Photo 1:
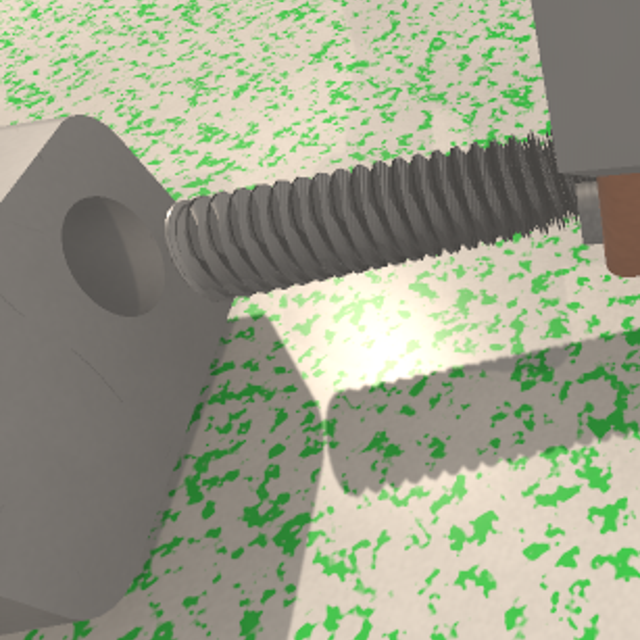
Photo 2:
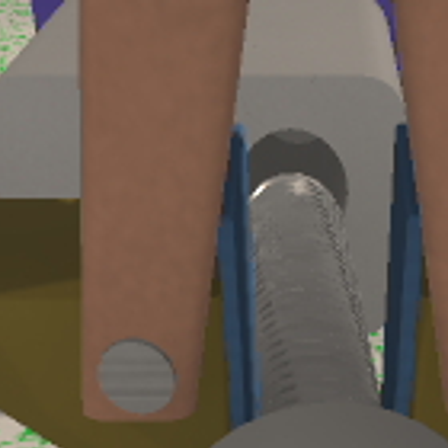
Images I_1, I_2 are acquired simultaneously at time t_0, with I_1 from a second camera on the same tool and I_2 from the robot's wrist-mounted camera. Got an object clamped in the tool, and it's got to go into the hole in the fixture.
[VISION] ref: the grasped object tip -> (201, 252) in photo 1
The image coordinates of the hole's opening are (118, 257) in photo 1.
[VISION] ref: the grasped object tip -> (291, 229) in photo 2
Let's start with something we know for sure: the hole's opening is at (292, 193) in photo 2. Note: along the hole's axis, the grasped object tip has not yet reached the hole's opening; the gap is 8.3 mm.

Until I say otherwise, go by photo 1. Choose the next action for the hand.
Swing the object's back end 2° down in the image and 2° towards the camera, pivoting on its tip. Move the object 1 mm up in the image and 1 mm towards the camera. Then slide it straight in.
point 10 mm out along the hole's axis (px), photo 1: (209, 242)
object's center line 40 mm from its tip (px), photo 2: (309, 394)
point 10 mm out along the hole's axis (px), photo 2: (290, 223)
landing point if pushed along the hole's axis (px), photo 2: (293, 204)
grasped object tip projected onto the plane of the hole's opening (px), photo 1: (126, 264)
